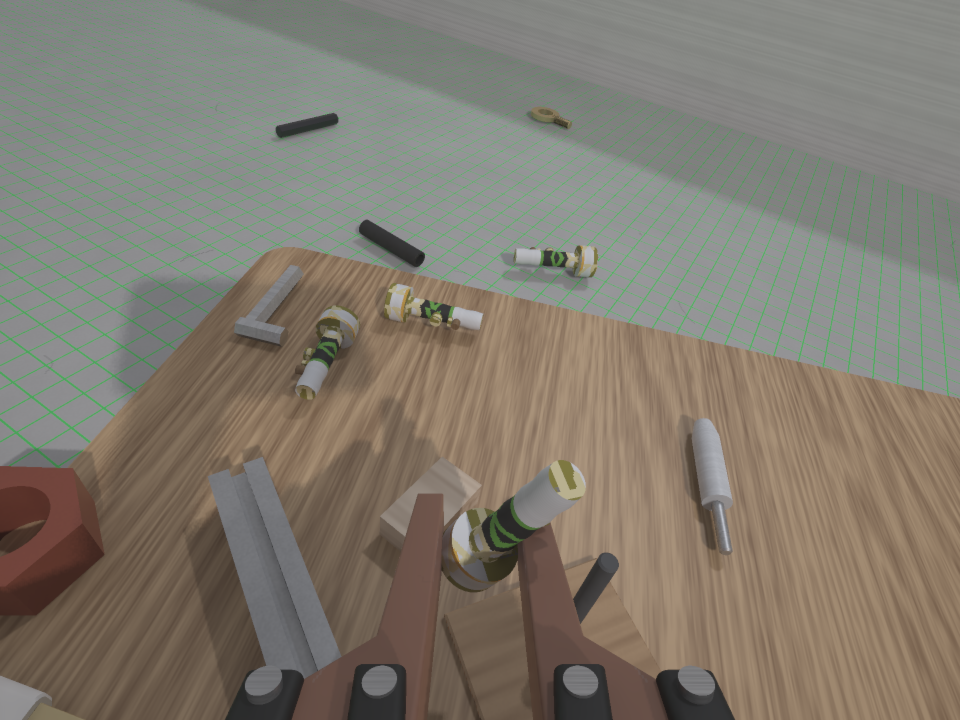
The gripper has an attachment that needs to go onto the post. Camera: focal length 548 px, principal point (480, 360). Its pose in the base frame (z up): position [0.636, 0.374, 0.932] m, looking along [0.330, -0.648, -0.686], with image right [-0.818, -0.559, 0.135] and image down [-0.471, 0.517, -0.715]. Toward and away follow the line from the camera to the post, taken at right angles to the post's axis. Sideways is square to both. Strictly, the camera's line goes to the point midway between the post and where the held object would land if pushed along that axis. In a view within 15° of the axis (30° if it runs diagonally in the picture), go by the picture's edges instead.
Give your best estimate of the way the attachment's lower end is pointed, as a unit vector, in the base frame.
[0.31, 0.07, -0.95]

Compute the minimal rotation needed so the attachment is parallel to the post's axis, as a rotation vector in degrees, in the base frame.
[-4, 18, 0]

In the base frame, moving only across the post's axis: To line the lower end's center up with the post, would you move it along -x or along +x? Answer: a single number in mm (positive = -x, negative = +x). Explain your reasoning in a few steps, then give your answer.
Move right ≈ 28.3 mm, along [-0.99, -0.13, 0.00]
Move farther from the camera ≈ 18.0 mm, along [0.13, -0.99, 0.00]
x: 28.3 × -0.99 + 18.0 × 0.13 = -25.7 mm
Answer: 25.7

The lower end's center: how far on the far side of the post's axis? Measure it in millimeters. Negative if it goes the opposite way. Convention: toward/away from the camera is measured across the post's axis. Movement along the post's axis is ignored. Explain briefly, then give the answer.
Lower end at (469, 556), post at (609, 561)
Gap along the axis ≈ 4.5 mm
Pushed straight on, it lands at (467, 565)
Its miss has a component of 71.3 px closer to the camera
Scale that way ≈ 3.97 px/mm
Offset = 71.3 / 3.97 = 18.0 mm
Answer: -18.0

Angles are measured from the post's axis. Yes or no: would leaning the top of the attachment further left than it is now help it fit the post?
yes

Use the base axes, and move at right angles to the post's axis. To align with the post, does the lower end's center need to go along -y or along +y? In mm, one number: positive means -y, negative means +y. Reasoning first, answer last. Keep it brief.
Move right ≈ 28.3 mm, along [-0.99, -0.13, 0.00]
Move farther from the camera ≈ 18.0 mm, along [0.13, -0.99, 0.00]
y: 28.3 × -0.13 + 18.0 × -0.99 = -21.5 mm
Answer: 21.5

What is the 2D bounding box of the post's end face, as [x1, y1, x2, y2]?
[600, 553, 617, 569]

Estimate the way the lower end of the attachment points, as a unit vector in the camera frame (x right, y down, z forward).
[-0.42, 0.57, 0.70]
